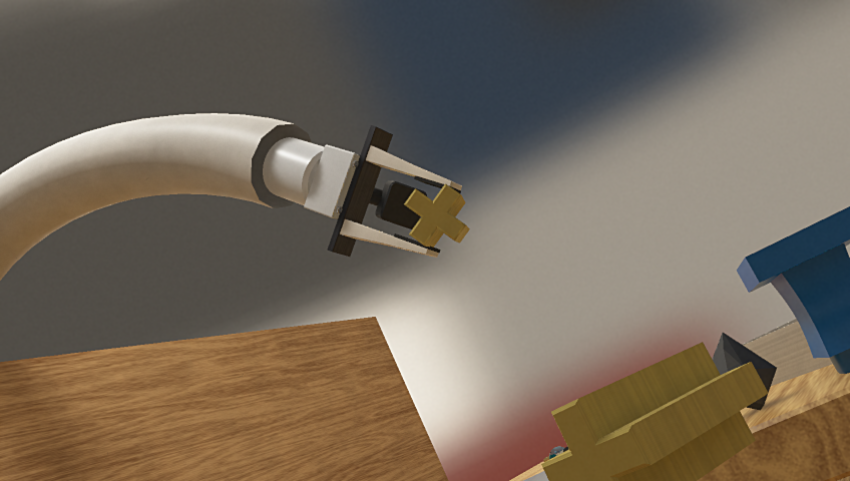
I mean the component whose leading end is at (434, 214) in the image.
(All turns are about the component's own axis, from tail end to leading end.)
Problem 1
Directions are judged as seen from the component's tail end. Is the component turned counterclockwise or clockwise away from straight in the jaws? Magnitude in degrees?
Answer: 16° counterclockwise
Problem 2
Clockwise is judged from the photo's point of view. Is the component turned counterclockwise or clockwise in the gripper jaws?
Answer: clockwise
